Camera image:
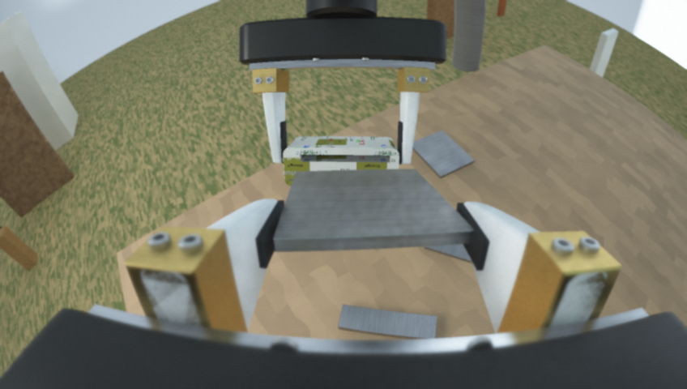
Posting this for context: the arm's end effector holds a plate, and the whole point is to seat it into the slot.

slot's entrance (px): [345, 158]
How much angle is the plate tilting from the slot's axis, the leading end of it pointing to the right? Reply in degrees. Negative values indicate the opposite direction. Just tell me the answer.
-5
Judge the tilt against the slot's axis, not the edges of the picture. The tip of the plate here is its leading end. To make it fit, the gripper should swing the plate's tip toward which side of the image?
Right
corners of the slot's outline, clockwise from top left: [300, 154], [390, 155], [390, 162], [300, 161]
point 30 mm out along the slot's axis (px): [343, 170]
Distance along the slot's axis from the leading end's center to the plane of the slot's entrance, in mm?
Unclear at this size: probably 47 to 71 mm. A closer look would help.
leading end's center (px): [356, 173]
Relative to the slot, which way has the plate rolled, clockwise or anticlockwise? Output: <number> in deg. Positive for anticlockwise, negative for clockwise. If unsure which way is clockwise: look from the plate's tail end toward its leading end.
1
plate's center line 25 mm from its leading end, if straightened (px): [356, 190]
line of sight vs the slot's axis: 15°
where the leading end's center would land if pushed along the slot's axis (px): [357, 149]
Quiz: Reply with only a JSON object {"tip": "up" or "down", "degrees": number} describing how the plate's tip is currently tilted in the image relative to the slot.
{"tip": "down", "degrees": 2}
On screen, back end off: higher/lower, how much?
Higher, 2°
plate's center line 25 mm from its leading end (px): [361, 188]
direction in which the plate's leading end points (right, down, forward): [-0.06, -0.34, 0.94]
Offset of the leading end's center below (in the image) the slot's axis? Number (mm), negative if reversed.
-7
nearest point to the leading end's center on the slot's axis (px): [340, 186]
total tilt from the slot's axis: 6°
